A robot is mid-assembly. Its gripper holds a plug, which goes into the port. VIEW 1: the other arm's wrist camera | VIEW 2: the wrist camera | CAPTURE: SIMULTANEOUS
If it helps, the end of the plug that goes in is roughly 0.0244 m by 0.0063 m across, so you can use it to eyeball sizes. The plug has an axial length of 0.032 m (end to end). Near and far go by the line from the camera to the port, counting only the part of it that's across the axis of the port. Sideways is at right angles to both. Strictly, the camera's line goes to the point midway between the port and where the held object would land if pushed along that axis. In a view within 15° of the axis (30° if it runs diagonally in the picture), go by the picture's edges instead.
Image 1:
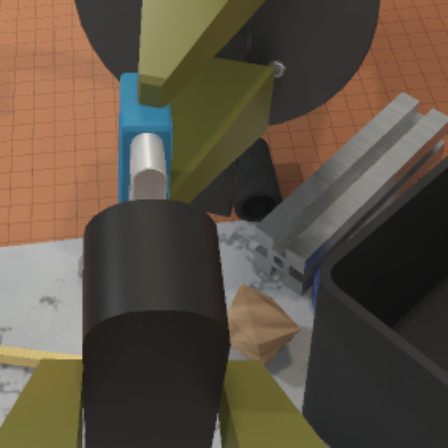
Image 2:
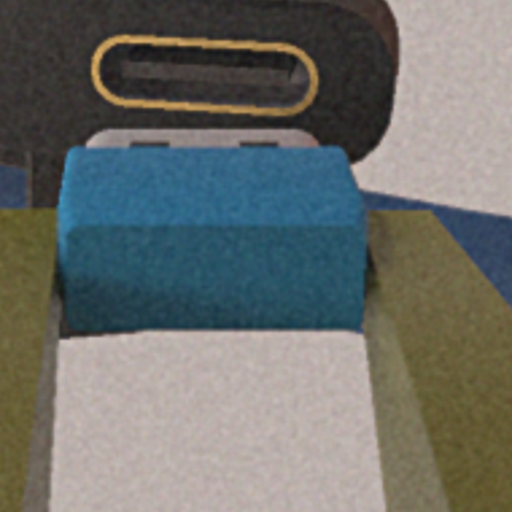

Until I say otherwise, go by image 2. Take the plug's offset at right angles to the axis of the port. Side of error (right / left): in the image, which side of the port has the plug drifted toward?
Right

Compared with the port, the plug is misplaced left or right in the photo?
Right

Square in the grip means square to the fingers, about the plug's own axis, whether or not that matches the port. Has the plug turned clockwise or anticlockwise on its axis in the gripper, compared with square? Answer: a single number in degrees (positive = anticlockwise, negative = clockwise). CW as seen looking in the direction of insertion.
0

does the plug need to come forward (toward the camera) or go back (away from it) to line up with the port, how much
forward, 0.6 mm

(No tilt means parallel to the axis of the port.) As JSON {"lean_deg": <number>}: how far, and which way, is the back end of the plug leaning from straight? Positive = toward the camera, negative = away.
{"lean_deg": 5}

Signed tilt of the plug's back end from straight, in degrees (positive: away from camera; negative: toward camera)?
-5°

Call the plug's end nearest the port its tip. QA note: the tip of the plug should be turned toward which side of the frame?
Right

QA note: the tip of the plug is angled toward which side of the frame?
Left
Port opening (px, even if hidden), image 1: [139, 316]
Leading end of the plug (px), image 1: [148, 219]
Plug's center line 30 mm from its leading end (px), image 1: [141, 125]
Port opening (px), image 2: [203, 75]
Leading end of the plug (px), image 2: [202, 158]
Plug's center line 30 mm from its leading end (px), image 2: [214, 270]
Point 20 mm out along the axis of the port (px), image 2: [173, 123]
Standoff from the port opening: 22.9 mm
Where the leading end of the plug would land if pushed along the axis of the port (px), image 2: [233, 98]
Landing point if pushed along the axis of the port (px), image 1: [154, 327]
